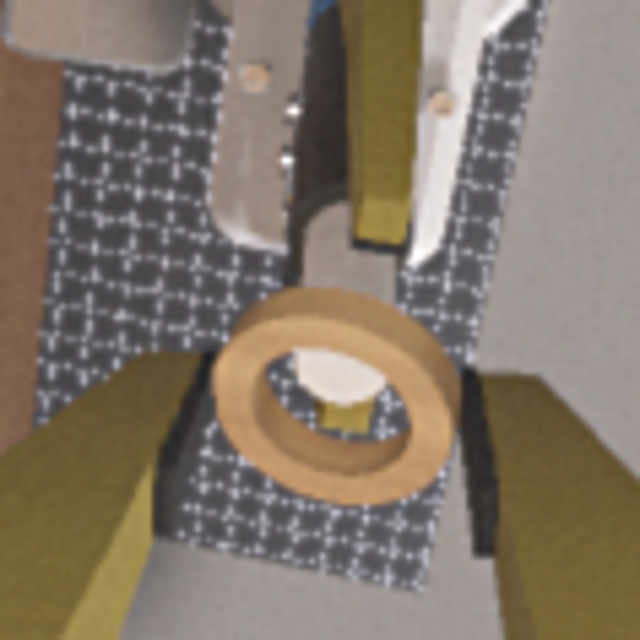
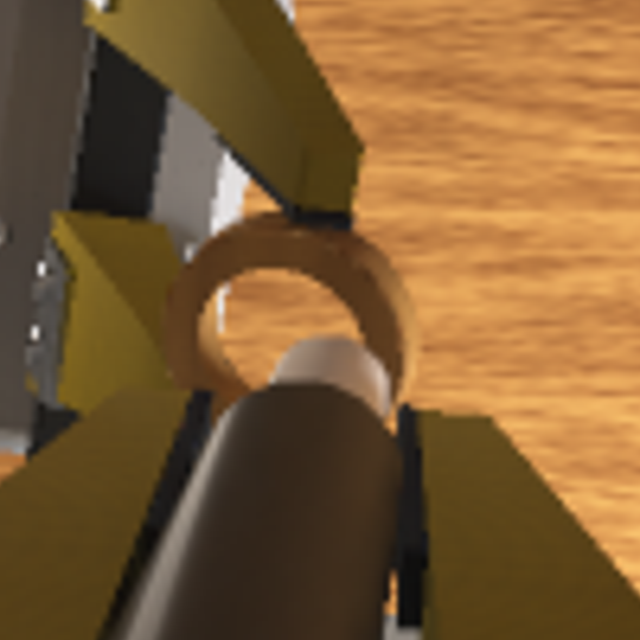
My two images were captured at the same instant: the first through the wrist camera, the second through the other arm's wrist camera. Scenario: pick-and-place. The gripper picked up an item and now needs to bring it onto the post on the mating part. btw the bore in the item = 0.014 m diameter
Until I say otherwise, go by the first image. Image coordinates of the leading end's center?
(343, 380)
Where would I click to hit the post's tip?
(344, 362)
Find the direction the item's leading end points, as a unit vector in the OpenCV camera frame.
[0.30, -0.64, 0.71]
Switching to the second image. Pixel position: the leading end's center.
(280, 349)
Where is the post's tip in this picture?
(329, 392)
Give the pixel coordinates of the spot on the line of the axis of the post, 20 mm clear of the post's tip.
(346, 336)
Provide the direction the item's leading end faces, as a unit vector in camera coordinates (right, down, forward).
[-0.33, 0.41, -0.85]
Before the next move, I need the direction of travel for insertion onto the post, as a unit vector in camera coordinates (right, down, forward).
[-0.14, 0.23, -0.96]
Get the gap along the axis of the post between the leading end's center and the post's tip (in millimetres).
10.5
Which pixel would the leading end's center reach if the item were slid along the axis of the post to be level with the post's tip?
(267, 379)
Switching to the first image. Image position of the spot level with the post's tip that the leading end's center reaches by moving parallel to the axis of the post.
(346, 317)
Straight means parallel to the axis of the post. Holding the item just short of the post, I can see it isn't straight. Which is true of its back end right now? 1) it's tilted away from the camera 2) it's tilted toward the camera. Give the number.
1
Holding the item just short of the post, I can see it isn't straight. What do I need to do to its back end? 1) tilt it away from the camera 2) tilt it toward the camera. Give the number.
2
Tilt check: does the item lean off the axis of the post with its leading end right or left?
Right
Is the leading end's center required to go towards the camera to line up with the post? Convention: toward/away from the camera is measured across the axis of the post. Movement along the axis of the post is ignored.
No
